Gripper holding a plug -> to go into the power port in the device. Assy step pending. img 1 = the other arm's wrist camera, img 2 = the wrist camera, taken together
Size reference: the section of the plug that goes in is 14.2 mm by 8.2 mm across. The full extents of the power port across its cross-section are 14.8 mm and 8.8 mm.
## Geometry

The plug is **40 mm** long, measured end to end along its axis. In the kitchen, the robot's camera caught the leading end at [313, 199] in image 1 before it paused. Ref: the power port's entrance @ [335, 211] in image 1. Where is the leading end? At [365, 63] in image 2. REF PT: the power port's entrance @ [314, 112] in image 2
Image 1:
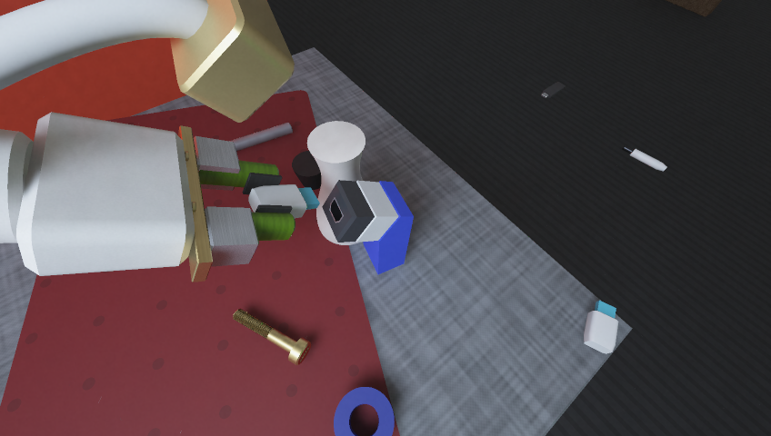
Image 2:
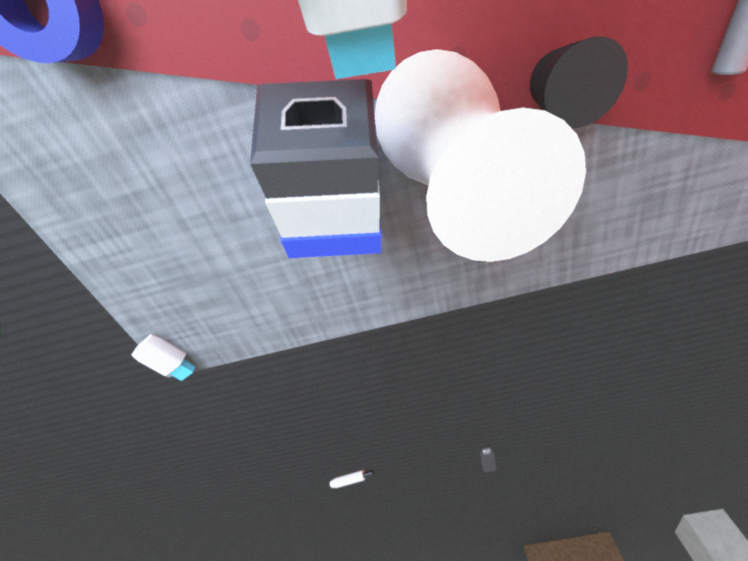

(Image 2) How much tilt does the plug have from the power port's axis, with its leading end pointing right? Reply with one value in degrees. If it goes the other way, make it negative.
8
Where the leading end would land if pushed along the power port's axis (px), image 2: [366, 100]
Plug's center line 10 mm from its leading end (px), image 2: [357, 19]
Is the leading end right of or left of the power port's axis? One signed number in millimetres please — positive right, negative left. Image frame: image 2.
13.9
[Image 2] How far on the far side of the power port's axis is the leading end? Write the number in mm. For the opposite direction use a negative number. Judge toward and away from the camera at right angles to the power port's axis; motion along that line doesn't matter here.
2.9
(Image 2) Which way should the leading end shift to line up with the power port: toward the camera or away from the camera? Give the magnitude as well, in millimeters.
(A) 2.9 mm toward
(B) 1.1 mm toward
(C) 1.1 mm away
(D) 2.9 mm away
A
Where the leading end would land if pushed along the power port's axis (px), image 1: [326, 199]
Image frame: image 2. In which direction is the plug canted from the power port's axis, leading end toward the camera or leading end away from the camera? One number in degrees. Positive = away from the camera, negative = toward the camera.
-1
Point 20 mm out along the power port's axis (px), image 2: [299, 34]
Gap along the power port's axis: 10.3 mm
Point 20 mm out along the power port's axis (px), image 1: [308, 211]
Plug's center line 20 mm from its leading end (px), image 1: [286, 201]
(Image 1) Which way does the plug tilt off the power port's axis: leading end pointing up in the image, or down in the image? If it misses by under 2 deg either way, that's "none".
Up
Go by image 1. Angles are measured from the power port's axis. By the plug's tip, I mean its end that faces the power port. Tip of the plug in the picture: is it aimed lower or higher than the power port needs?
higher
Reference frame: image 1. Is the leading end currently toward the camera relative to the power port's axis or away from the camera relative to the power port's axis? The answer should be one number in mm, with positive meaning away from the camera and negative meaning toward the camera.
11.8
